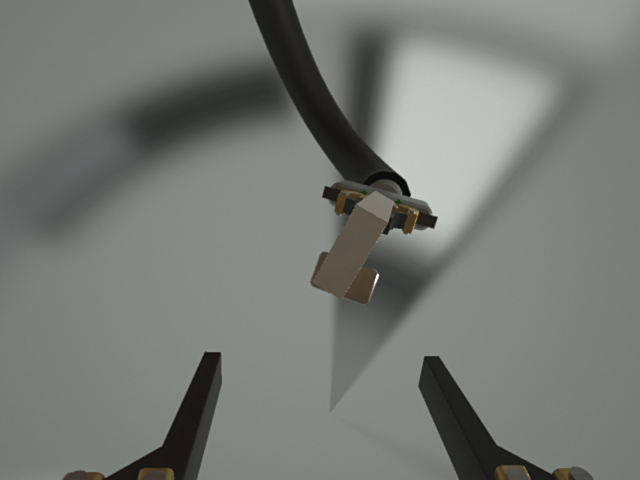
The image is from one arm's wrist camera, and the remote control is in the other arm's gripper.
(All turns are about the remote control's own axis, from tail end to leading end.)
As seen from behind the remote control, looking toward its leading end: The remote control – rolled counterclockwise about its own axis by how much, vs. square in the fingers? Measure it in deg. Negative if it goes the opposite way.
14
